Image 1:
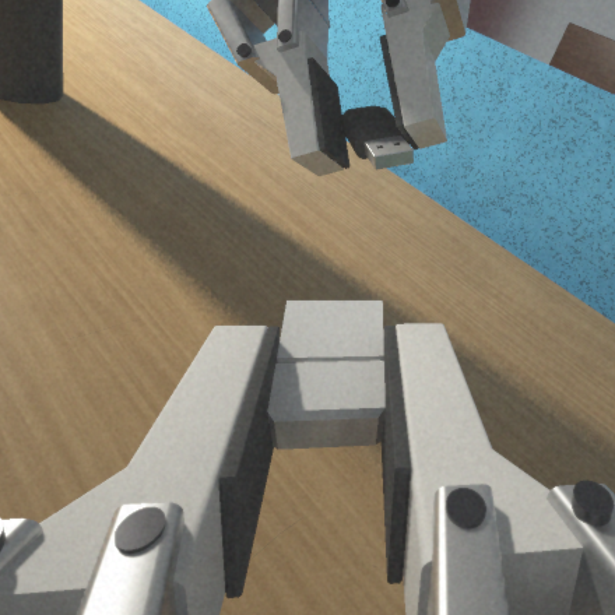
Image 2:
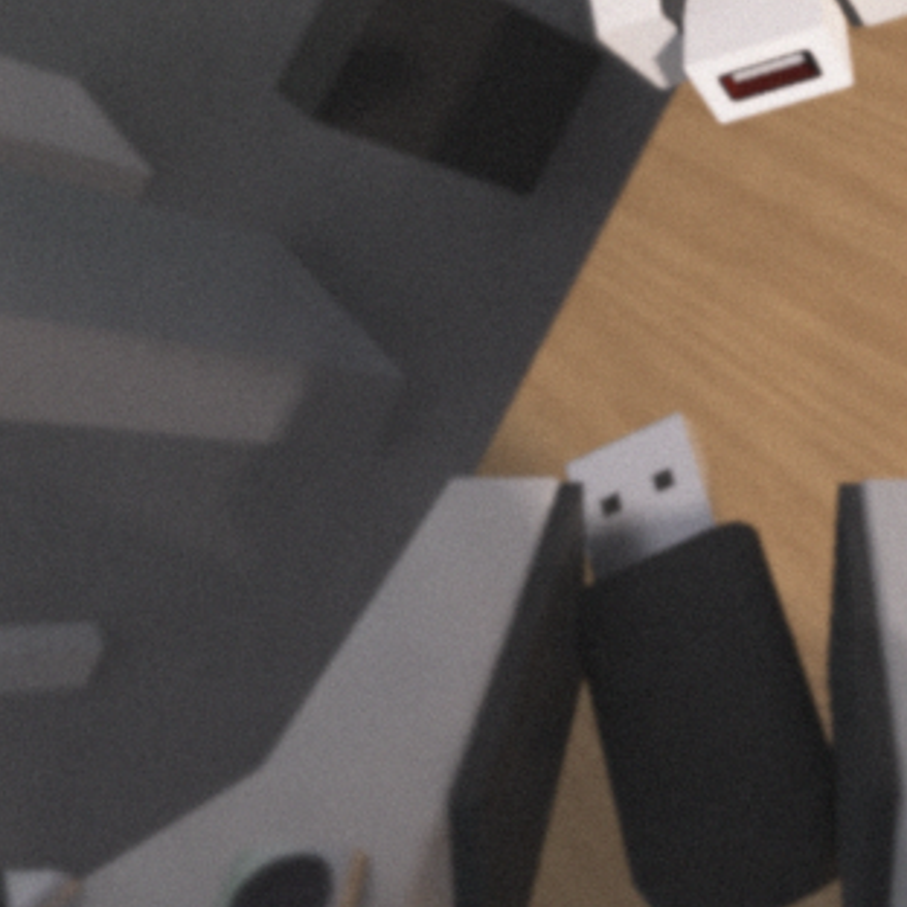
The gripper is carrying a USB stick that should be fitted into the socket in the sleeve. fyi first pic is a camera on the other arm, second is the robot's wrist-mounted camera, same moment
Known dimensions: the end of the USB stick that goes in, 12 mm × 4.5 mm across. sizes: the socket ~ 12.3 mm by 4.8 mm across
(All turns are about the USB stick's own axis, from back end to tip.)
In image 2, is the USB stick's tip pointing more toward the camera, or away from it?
Away

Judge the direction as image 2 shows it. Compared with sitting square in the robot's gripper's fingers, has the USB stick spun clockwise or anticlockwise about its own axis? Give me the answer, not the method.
Anticlockwise

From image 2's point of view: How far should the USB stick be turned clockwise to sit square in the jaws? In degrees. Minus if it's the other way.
17
